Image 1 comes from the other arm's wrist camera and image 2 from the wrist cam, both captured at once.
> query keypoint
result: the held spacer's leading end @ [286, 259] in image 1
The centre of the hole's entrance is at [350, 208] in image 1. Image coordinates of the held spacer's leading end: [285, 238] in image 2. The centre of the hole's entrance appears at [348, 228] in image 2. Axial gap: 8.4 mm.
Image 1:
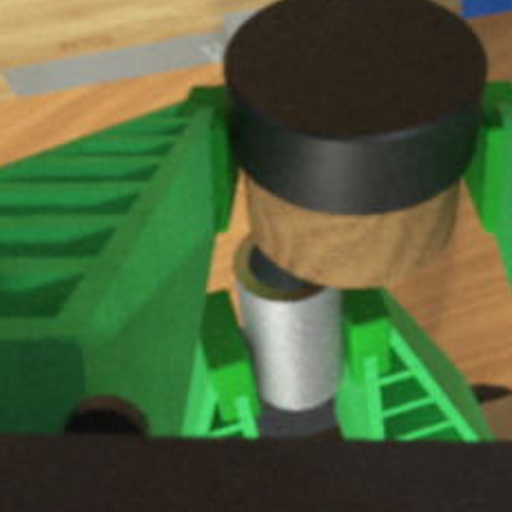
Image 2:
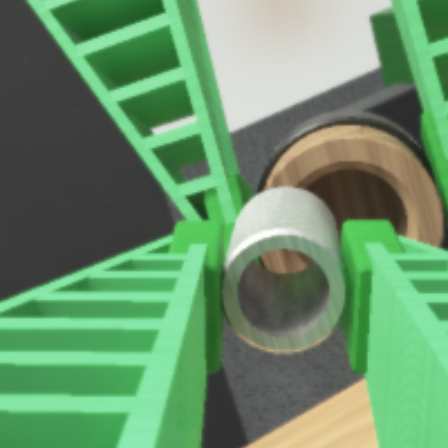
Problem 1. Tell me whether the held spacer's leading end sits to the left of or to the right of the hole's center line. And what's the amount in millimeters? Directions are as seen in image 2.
10.9 mm left
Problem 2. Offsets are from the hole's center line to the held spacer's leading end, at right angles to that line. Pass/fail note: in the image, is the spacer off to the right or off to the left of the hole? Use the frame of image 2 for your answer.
Off to the left
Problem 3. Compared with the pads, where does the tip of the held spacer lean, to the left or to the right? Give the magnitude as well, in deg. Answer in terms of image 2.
3° right
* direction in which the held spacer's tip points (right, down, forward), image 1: [-0.09, -0.74, -0.67]
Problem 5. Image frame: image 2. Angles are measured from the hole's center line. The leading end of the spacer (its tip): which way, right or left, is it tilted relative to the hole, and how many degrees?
Left, 2°
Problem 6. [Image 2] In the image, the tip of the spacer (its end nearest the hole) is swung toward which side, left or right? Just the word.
left
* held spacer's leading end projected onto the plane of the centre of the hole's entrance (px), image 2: [287, 227]
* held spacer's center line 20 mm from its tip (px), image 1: [293, 331]
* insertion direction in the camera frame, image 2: [0.16, -0.29, 0.94]
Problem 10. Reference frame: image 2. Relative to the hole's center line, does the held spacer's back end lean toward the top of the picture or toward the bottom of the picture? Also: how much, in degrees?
0°
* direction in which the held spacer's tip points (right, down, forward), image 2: [0.12, -0.30, 0.95]
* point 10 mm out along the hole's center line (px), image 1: [349, 250]
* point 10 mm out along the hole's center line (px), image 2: [349, 242]
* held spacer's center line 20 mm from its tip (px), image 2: [284, 270]
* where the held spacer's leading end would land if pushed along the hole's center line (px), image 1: [284, 224]
